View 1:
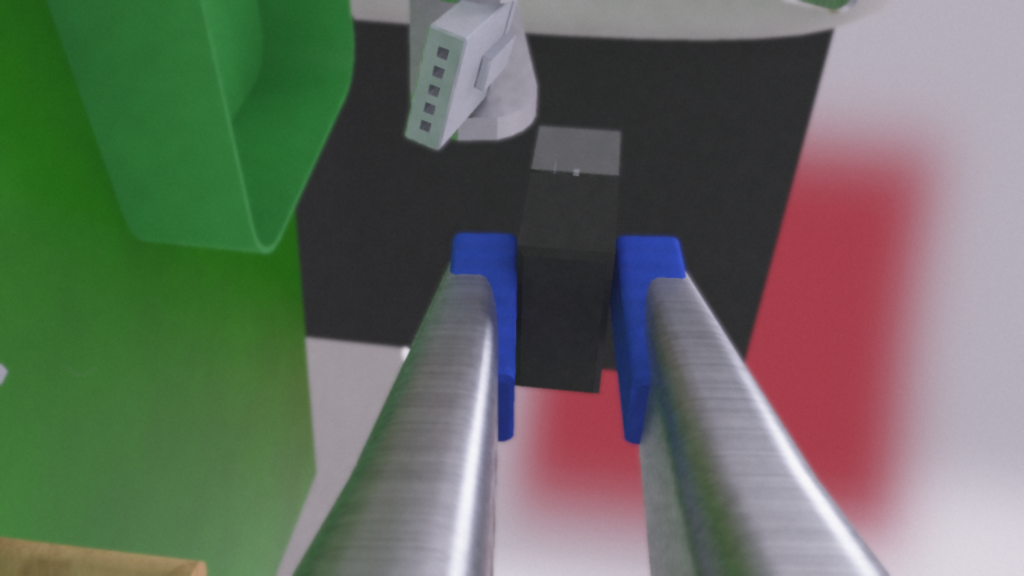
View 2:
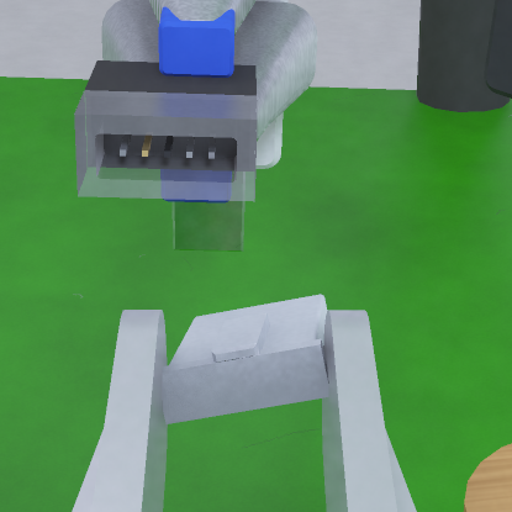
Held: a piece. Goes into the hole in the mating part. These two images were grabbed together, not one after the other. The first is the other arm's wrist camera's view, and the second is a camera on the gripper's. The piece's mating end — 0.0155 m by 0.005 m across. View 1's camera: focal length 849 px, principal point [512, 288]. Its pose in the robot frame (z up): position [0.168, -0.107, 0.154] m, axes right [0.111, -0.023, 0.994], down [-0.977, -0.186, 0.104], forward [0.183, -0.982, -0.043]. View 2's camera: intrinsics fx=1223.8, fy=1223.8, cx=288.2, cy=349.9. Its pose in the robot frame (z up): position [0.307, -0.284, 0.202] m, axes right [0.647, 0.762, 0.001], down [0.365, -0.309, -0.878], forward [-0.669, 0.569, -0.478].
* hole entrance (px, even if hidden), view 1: [574, 199]
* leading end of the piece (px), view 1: [433, 90]
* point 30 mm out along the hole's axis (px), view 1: [587, 87]
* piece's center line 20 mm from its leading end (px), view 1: [484, 42]
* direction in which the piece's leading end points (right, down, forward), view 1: [-0.28, 0.53, -0.80]
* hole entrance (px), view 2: [166, 158]
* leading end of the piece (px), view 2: [262, 325]
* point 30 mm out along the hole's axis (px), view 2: [147, 266]
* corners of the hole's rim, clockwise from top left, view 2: [94, 133], [237, 137], [236, 182], [96, 178]
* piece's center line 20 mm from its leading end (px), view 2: [243, 381]
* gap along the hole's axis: 4 mm
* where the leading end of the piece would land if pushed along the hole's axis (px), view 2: [262, 308]
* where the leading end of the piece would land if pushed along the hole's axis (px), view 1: [426, 108]
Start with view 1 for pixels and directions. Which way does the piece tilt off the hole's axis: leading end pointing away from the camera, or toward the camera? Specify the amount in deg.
toward, 5°
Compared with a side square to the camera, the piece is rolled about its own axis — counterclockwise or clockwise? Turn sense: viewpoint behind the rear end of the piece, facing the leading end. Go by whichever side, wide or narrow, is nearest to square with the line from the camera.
clockwise
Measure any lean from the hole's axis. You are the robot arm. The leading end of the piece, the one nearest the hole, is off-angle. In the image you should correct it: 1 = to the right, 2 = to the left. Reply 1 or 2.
1
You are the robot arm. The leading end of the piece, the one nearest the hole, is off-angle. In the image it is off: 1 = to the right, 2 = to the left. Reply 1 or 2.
2
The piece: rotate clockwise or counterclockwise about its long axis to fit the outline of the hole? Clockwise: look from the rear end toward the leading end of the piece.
clockwise
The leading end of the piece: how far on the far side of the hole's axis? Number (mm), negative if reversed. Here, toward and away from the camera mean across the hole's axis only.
-7
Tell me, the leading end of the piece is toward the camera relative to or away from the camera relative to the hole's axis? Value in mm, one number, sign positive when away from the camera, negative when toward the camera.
-7
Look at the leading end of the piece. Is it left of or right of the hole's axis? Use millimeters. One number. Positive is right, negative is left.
-20
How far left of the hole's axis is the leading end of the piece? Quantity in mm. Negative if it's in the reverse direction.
+20
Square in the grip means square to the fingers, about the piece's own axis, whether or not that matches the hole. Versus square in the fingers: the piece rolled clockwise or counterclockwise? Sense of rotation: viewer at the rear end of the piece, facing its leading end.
counterclockwise
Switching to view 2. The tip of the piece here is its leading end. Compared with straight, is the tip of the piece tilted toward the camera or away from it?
The tip is tilted 10° away from the camera.
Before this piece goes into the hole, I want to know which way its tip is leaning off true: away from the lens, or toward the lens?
Away from the lens
